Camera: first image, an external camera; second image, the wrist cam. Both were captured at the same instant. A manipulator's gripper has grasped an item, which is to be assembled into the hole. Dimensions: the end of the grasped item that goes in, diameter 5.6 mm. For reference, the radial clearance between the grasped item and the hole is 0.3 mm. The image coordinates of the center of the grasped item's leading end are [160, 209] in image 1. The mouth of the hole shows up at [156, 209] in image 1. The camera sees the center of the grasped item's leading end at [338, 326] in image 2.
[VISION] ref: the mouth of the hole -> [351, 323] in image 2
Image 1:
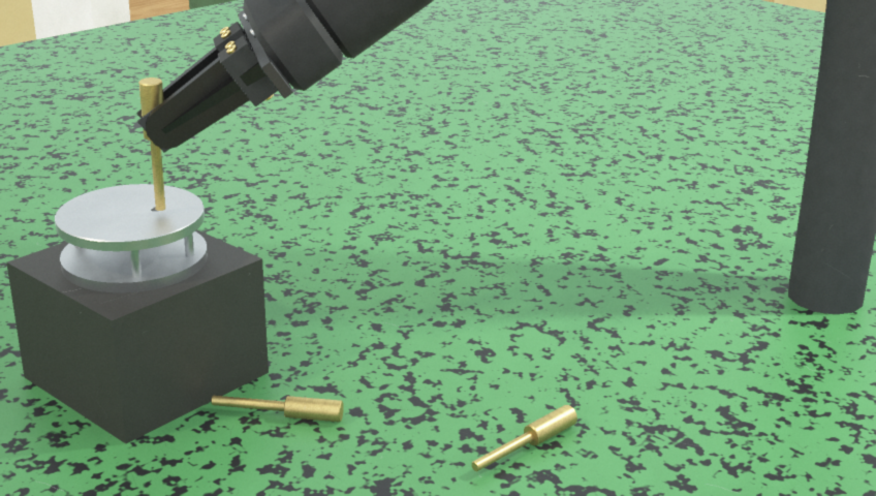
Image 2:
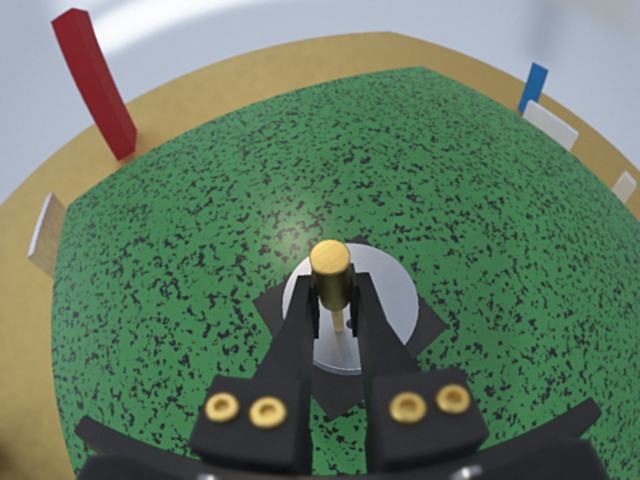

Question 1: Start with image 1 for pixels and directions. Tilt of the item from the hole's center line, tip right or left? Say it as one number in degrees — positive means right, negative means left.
-1

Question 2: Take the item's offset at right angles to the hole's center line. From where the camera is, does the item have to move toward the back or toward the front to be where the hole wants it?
back

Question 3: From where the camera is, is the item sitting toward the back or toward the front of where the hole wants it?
front

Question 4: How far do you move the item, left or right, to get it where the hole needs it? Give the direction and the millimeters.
2.5 mm left

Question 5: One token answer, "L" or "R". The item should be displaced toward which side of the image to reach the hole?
L

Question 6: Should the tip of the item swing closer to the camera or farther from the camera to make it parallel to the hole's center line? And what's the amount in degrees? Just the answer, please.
Closer, 2 degrees

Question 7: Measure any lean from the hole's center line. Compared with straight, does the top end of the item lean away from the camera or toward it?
toward
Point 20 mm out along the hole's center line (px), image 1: [153, 175]
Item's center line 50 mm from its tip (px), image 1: [154, 124]
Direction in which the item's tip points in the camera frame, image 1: [-0.03, 0.89, 0.45]
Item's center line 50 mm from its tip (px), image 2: [334, 290]
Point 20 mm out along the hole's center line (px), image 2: [353, 311]
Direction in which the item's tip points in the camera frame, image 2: [0.10, 0.56, 0.82]
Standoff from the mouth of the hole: 2.8 mm
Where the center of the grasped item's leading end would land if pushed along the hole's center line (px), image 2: [338, 328]
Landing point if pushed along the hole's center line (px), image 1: [161, 213]

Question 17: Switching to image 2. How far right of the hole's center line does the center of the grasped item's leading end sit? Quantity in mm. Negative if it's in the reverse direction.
-7.0

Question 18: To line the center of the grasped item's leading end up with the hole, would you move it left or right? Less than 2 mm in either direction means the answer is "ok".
Right

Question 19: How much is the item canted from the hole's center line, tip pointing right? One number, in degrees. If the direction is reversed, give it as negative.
2

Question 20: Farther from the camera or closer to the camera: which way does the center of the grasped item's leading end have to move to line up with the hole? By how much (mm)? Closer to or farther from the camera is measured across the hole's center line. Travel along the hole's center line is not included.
Farther, 3.4 mm

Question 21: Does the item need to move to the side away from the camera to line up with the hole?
Yes
